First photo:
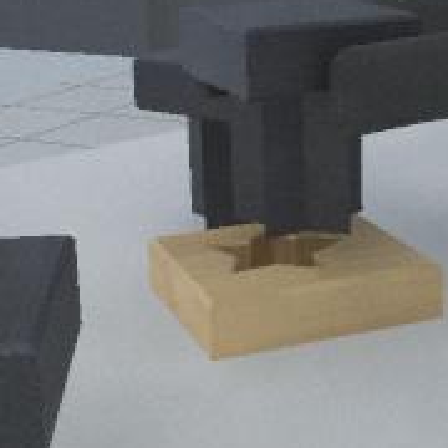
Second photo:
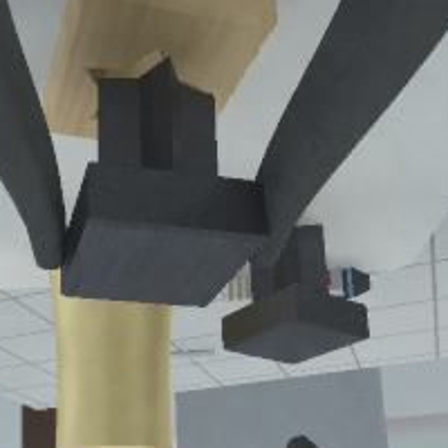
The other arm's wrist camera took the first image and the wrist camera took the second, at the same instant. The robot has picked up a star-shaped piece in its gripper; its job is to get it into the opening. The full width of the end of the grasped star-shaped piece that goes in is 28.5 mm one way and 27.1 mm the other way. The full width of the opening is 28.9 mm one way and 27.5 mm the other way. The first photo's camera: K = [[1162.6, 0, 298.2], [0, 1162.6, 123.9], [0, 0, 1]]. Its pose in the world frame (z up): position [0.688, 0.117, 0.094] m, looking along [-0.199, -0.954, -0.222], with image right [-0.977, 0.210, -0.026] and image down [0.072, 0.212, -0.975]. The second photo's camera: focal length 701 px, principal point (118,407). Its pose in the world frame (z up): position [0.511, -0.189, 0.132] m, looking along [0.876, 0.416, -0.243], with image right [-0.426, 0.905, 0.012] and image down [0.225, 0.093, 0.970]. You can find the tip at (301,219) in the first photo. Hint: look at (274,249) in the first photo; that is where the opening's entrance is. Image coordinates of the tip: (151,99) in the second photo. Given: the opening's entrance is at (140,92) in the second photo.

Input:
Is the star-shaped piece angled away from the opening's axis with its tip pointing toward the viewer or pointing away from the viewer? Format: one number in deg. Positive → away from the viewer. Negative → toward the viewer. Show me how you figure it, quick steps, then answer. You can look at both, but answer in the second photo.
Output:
If it were straight, the star-shaped piece would be seen about 52° from end-on
It's seen about 52° from end-on
Its rear end leans 52 - 52 = 0°
Answer: 0

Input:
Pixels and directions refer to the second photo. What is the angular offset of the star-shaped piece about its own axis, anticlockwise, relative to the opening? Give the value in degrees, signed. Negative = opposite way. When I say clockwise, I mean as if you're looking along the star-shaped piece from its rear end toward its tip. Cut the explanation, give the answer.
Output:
3

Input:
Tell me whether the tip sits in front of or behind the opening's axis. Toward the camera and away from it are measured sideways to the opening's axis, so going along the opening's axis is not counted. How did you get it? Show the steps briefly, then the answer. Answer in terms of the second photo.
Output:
The second photo: tip at (151,99), opening at (140,92)
The first photo: tip at (301,219), opening at (274,249)
Let g be the gap along the axis, d the offset away from the second photo's camera, and s the offset to the right in the second photo
s ≈ 2.8 mm
In the second photo it looks 1.5 mm out along the axis: 0.78 g + 0.62 d - 0.01 s = 1.5
In the first photo it looks 6.2 mm out along the axis: 0.95 g - 0.2 d - 0.25 s = 6.2
Solving: g = 6.2 mm, d = -5.3 mm
Answer: In front

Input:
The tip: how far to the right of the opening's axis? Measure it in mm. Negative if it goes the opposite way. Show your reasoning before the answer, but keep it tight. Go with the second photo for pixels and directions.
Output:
Tip at (151,99), opening at (140,92)
Gap along the axis ≈ 6.2 mm
Pushed straight in, it lands at (151,77)
Its miss has a component of 11.5 px to the right
Scale that way ≈ 4.05 px/mm
Offset = 11.5 / 4.05 = 2.8 mm
Answer: 2.8
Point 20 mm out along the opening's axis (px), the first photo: (271,160)
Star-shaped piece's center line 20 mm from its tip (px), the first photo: (298,129)
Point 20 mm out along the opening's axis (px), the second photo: (141,163)
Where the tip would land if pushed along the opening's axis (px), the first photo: (302,247)
